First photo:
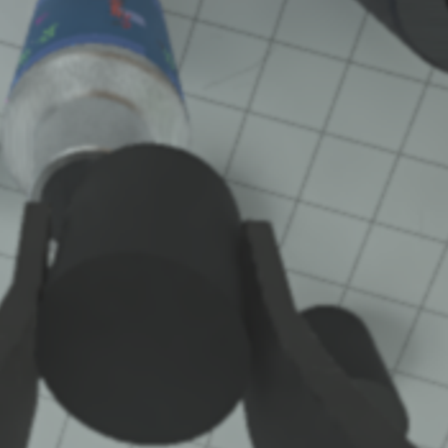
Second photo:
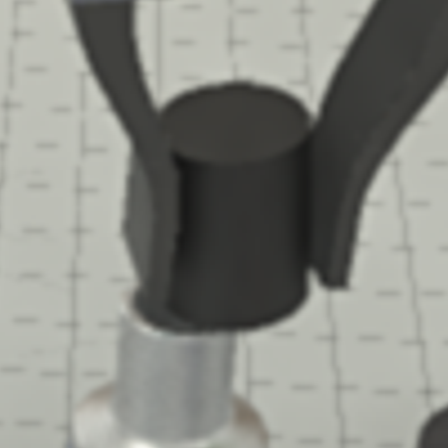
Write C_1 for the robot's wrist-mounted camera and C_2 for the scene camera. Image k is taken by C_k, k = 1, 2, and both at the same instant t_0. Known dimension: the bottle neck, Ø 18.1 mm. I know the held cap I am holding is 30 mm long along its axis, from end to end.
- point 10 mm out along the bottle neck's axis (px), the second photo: (185, 247)
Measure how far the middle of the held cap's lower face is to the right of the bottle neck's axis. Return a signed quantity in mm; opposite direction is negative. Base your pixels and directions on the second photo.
8
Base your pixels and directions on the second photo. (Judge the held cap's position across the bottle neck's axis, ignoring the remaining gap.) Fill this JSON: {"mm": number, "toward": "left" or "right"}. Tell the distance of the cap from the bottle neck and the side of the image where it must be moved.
{"mm": 8, "toward": "left"}
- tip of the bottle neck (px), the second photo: (180, 302)
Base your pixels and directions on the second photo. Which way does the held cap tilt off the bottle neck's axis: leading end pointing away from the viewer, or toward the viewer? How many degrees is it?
away, 2 degrees
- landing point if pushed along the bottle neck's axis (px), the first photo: (153, 214)
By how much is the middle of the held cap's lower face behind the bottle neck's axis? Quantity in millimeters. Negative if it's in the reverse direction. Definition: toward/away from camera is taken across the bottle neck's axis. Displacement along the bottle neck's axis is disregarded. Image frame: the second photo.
2
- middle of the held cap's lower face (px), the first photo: (153, 220)
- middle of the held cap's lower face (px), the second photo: (235, 290)
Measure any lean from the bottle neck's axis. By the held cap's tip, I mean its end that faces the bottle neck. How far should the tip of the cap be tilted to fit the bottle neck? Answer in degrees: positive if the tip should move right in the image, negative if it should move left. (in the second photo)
-6°
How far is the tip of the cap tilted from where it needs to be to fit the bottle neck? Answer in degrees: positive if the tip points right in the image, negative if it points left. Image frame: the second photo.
+6°
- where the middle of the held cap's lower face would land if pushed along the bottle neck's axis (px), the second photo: (234, 299)
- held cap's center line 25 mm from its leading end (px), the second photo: (232, 148)
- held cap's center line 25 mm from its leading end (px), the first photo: (141, 325)
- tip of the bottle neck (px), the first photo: (92, 208)
